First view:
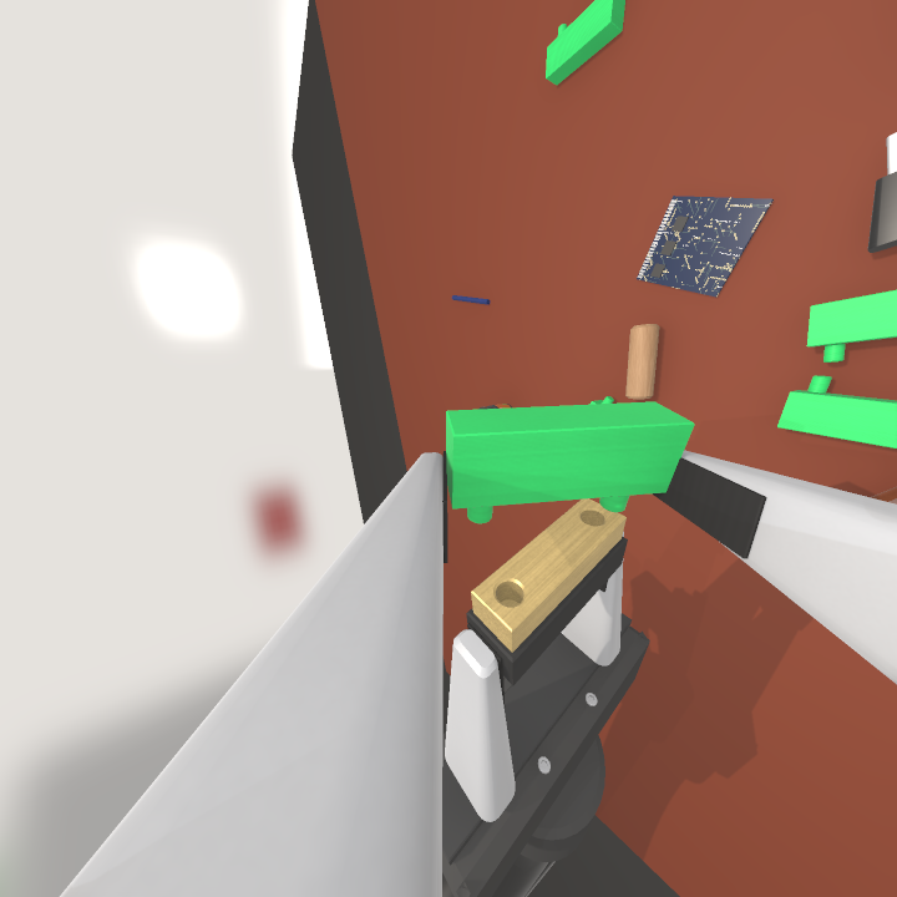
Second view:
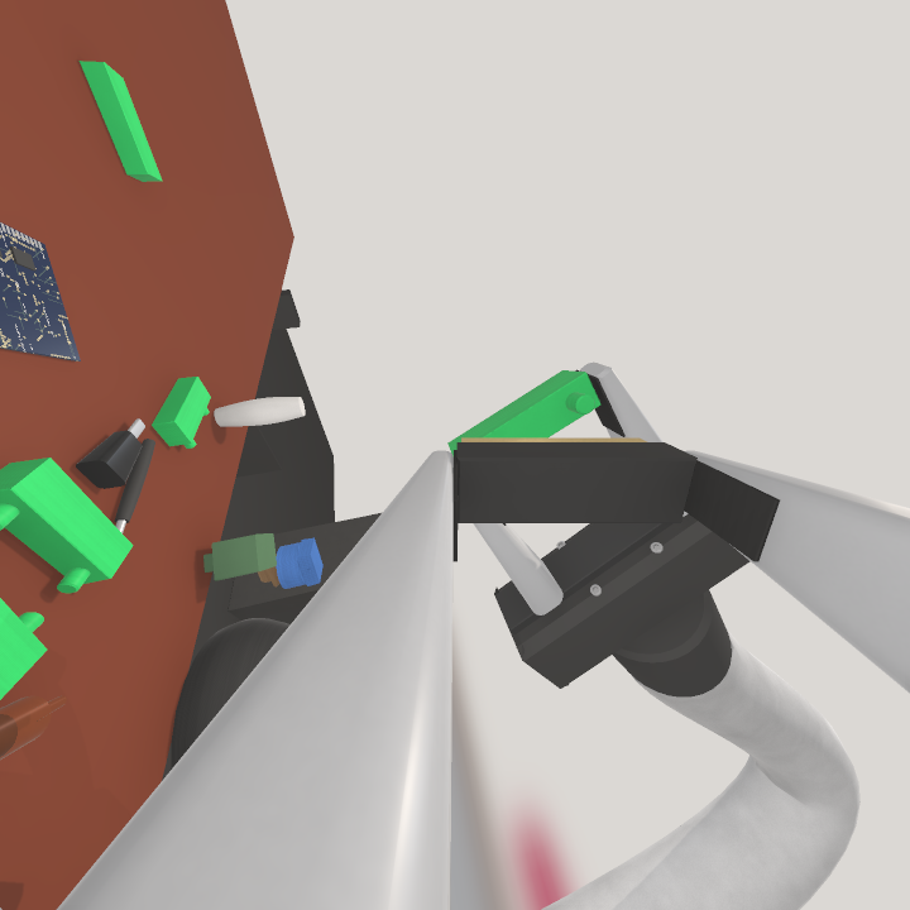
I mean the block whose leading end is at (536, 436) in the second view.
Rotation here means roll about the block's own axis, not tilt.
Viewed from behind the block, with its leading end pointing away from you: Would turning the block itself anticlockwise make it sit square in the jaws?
No

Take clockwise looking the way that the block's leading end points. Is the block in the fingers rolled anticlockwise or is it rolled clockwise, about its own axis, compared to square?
Anticlockwise

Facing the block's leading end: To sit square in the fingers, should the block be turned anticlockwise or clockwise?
Anticlockwise
